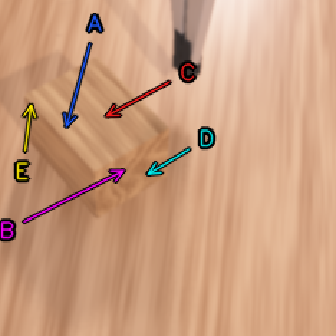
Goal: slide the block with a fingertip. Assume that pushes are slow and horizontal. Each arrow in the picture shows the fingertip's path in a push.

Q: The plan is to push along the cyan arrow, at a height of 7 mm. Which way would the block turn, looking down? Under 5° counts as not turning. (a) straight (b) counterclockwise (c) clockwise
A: c
